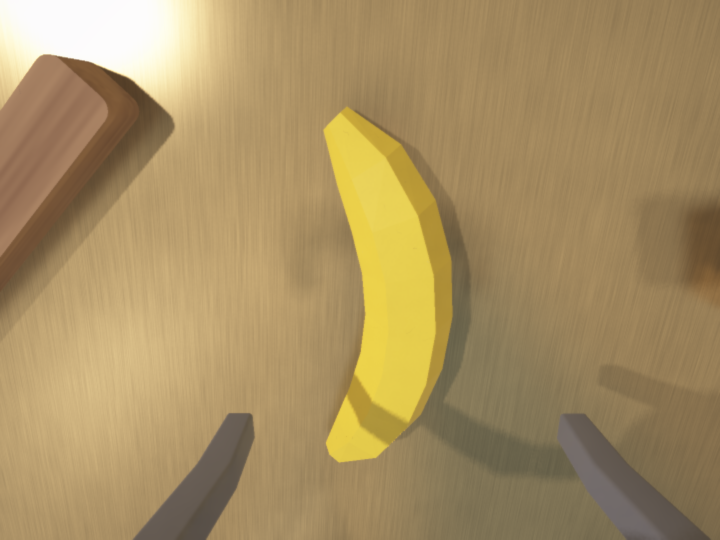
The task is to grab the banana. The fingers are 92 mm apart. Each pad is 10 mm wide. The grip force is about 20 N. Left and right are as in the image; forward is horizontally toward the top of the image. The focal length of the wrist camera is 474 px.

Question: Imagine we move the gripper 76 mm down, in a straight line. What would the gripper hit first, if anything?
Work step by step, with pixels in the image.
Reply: Path of the gripper's tip: (404, 426) to (393, 321)
Height above the table: 63 mm to -12 mm
After 64 mm, a finger hits the table at (287, 325).
Answer: The table
